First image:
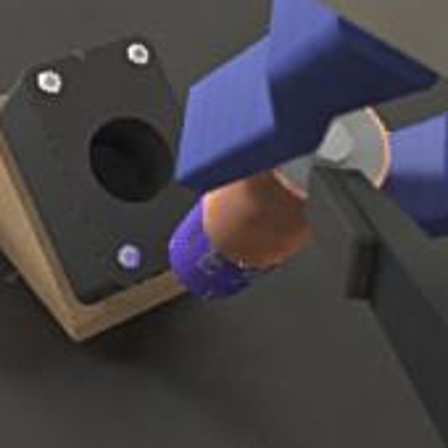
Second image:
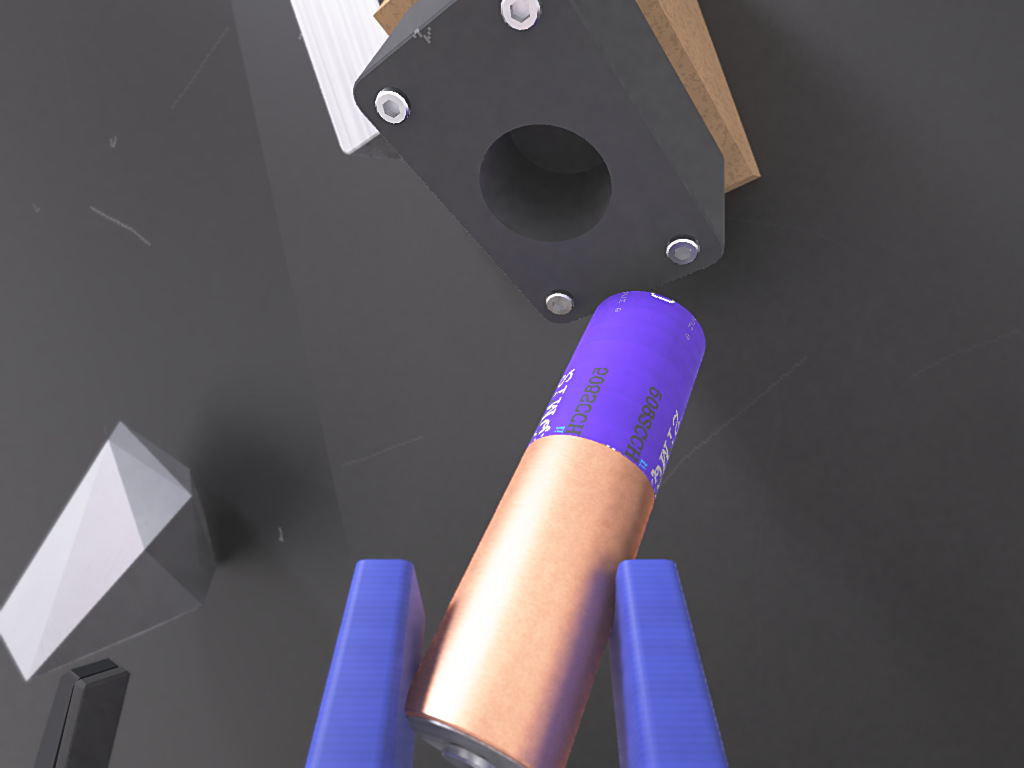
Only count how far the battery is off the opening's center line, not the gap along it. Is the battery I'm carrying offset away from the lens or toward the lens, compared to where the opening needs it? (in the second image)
It's offset away from the lens.
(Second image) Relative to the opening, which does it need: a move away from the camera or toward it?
toward
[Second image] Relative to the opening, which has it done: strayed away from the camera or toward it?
away
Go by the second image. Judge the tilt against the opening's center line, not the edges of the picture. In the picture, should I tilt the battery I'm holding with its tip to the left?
Yes
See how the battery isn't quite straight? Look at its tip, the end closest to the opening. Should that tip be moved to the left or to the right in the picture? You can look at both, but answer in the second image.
Left
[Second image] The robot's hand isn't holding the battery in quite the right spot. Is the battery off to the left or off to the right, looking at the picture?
It's off to the right.
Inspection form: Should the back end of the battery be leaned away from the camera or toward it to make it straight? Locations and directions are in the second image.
The back end should be leaned 1.9° toward the camera.
